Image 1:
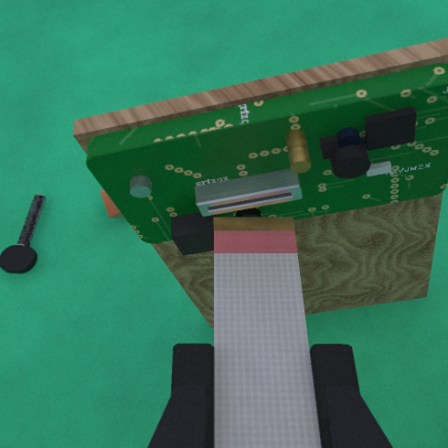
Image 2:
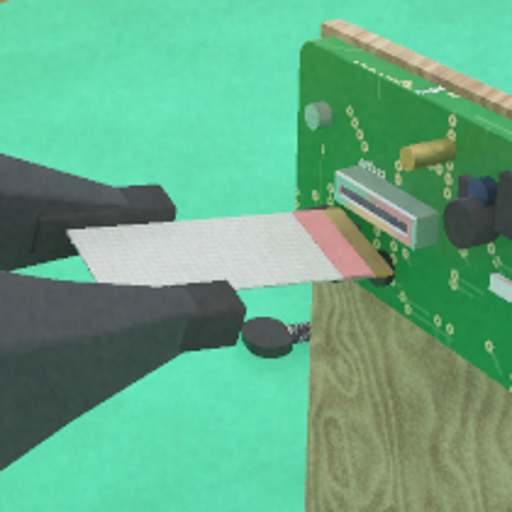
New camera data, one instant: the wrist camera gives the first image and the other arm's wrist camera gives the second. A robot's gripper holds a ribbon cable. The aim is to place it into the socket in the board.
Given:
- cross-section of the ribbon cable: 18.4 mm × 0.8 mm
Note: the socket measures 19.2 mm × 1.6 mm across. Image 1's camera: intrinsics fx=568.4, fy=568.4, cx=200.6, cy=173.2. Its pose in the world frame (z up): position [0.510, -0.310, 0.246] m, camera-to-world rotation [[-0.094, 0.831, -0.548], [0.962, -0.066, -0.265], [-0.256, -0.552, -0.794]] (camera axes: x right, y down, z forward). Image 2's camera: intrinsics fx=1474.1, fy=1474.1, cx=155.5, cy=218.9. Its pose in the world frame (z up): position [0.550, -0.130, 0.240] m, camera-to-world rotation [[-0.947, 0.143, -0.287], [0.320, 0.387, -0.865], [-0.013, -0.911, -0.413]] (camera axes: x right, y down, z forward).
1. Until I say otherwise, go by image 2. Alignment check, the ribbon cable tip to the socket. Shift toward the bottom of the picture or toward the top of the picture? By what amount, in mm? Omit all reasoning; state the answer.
Up, 5.0 mm
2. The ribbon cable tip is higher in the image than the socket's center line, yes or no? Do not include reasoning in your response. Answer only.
No
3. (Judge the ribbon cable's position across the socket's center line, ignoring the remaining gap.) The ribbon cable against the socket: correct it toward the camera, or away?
toward the camera
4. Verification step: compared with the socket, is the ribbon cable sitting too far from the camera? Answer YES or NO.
YES
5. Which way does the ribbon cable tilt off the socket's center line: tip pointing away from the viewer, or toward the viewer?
Away
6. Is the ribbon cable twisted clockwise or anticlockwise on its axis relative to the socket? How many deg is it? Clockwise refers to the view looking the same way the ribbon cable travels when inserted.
Clockwise, 14°
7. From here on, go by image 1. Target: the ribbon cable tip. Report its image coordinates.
(253, 218)
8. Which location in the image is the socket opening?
(249, 202)
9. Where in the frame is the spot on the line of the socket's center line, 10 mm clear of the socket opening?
(253, 241)
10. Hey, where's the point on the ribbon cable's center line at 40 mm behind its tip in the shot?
(263, 388)
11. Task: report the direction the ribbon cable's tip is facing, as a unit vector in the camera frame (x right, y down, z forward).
[0.01, -0.74, 0.67]
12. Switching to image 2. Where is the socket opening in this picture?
(372, 209)
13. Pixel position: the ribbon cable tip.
(366, 240)
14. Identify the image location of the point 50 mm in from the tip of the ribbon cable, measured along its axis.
(98, 265)
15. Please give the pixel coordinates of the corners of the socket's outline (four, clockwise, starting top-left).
(340, 185), (406, 225), (405, 234), (340, 193)
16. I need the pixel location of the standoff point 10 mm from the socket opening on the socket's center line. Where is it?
(322, 221)
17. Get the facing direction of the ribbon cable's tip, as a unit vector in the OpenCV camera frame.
[0.90, -0.07, 0.44]
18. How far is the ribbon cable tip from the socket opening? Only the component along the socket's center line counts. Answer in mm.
0.7 mm
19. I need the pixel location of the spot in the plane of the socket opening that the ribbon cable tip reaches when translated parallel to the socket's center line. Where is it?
(369, 240)
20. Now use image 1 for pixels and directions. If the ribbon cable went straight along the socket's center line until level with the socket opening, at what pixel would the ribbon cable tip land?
(252, 215)
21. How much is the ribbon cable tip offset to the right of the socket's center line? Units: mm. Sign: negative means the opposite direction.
+0.5
